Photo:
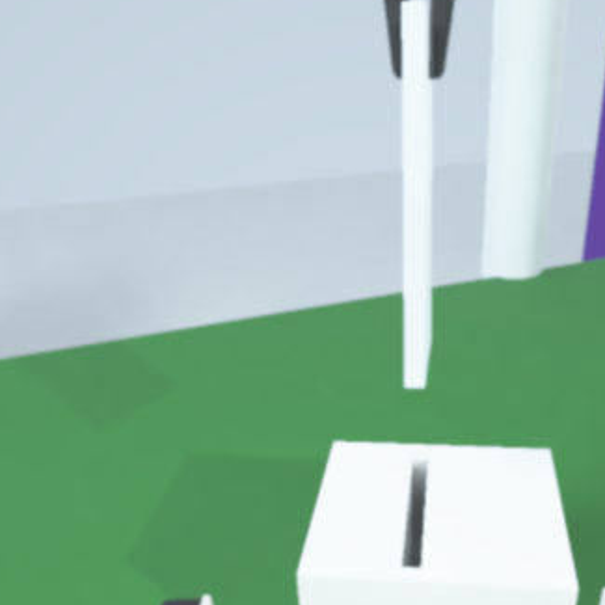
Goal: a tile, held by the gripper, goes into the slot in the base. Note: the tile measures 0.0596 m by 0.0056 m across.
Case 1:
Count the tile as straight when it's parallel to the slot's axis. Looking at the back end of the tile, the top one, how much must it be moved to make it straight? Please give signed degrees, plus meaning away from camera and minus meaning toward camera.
-11.2°
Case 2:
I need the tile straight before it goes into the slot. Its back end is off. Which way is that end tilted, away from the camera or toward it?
Away from the camera.
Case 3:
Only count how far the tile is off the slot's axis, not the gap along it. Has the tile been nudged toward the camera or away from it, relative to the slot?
Away from it
